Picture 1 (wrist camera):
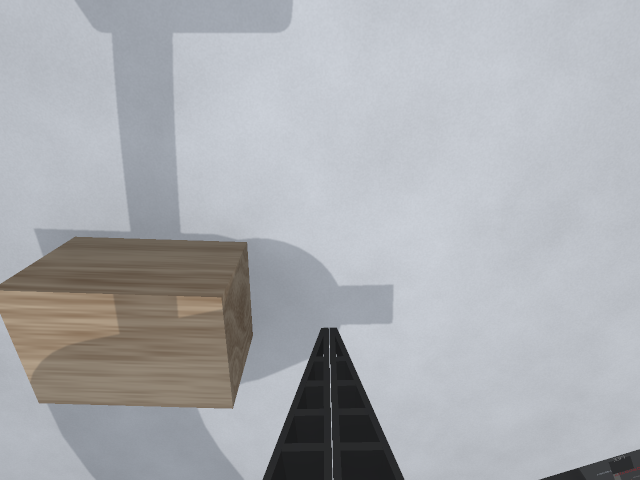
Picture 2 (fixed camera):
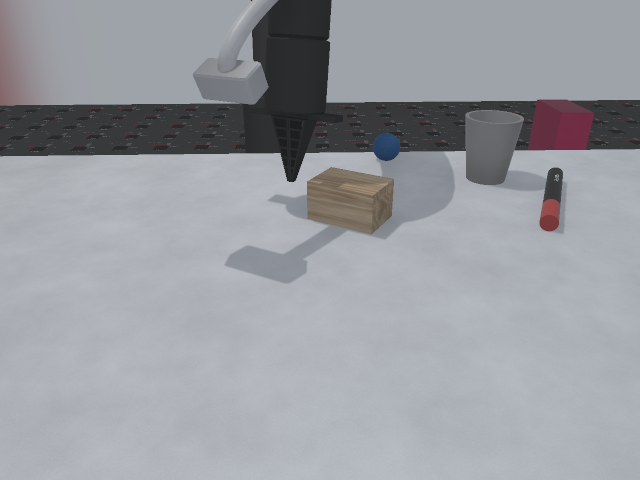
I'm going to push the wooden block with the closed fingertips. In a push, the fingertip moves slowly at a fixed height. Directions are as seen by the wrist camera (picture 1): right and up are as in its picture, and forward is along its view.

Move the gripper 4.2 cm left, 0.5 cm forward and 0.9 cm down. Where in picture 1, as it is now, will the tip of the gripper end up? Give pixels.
(215, 356)

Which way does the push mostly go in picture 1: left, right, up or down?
left

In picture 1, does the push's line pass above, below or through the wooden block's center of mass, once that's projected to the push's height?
Below it

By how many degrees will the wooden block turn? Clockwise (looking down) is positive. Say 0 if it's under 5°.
10
